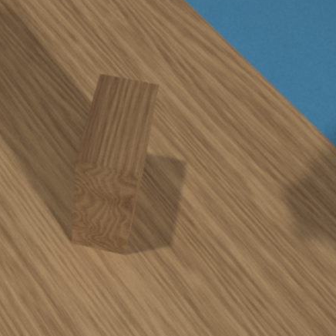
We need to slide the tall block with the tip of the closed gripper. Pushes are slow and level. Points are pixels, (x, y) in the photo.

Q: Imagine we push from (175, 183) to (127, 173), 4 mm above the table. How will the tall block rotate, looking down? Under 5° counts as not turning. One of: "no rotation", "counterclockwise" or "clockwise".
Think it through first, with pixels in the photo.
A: In the photo, it goes mostly left.
The center of mass is at (112, 168). Projected to the push's height, it's at (108, 203).
The push's line passes above the center of mass.
Pushing left, above the center of mass, turns it counterclockwise.
Answer: counterclockwise
